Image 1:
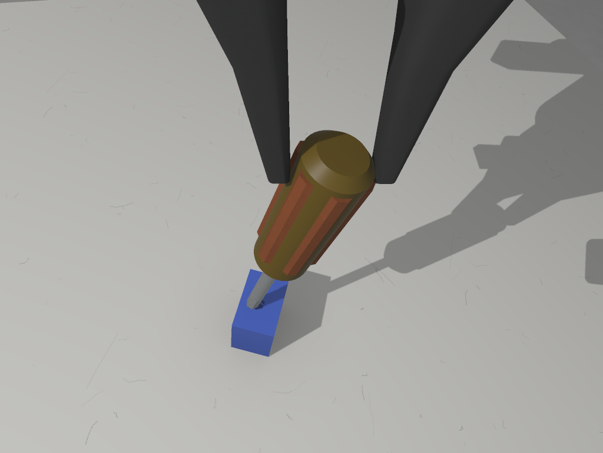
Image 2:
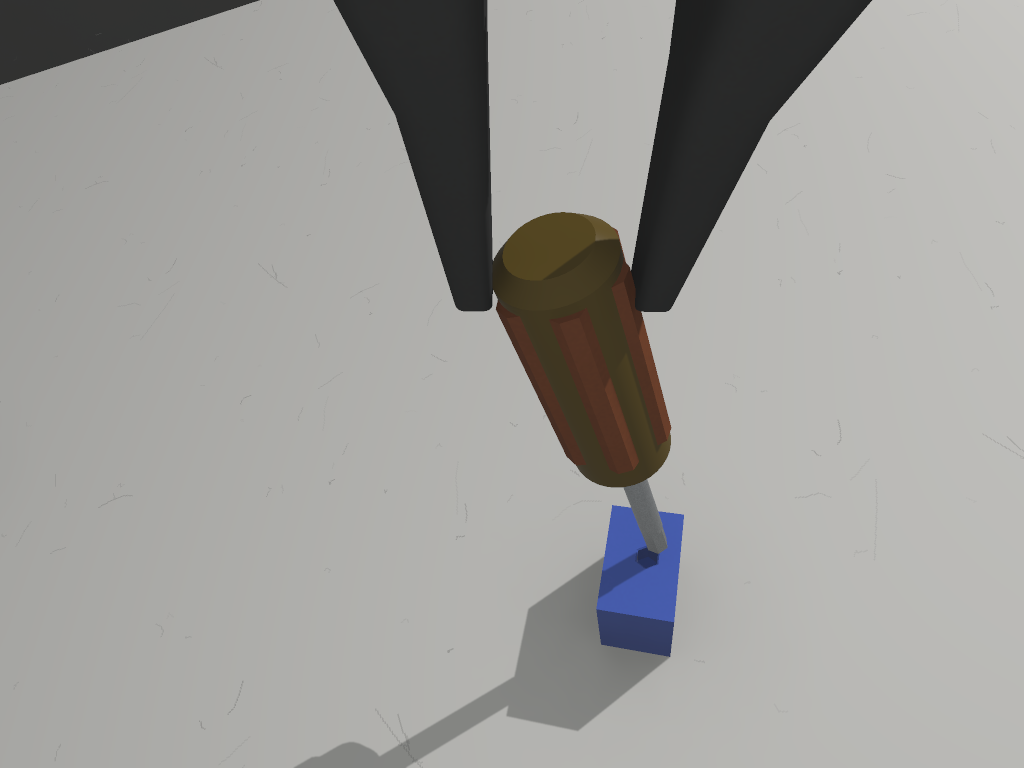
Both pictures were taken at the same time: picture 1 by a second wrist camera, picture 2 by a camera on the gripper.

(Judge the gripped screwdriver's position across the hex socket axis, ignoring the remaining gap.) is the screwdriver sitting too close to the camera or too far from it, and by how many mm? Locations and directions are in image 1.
too close to the camera, 2.0 mm
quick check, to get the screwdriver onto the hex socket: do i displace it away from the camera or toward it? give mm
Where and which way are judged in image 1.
away from the camera, 2.0 mm
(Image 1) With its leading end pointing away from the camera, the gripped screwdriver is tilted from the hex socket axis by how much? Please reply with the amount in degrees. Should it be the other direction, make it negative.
1
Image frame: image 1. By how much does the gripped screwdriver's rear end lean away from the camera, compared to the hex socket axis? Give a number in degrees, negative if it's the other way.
-1
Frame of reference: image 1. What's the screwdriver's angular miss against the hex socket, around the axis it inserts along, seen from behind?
12 degrees counterclockwise
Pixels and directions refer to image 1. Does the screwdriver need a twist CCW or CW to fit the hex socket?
It needs a 12° twist CW.
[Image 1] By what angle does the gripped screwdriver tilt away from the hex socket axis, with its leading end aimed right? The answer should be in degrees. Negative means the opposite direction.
-10
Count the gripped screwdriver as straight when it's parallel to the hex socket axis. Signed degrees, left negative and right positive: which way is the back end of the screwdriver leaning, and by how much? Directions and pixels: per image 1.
+10°
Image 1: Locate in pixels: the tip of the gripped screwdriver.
(252, 303)
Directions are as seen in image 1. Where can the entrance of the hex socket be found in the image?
(258, 303)
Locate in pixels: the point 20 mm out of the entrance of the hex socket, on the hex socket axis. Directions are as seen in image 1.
(261, 283)
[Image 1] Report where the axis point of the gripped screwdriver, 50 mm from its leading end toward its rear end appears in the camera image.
(283, 251)
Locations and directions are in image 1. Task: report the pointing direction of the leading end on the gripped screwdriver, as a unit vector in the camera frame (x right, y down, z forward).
[-0.31, 0.50, 0.81]
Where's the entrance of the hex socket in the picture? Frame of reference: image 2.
(647, 556)
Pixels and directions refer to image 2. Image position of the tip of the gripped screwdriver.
(657, 544)
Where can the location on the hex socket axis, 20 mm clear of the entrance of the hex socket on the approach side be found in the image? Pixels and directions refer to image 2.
(648, 522)
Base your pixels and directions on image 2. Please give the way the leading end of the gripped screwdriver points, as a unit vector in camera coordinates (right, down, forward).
[0.30, 0.59, 0.75]
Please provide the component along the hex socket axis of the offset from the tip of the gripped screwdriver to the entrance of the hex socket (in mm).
3.2 mm
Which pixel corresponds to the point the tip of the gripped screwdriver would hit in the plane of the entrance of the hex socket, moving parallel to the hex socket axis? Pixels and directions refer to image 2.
(657, 549)
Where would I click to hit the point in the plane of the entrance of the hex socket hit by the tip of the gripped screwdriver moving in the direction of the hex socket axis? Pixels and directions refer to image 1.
(251, 306)
